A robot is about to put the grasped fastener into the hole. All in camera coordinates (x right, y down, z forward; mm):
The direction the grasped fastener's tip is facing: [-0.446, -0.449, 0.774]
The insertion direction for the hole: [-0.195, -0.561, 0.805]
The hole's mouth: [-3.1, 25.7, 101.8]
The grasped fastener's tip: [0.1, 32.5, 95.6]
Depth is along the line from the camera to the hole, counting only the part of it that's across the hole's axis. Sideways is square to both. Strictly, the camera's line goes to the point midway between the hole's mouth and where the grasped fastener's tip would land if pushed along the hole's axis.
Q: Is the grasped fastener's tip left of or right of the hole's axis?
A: Right
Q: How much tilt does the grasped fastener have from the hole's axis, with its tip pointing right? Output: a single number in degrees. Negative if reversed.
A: -15.8
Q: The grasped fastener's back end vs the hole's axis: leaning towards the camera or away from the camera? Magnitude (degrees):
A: Towards, 2.2 degrees
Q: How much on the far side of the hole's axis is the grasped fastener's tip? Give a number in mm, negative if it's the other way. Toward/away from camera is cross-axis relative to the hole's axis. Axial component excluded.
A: 2.3
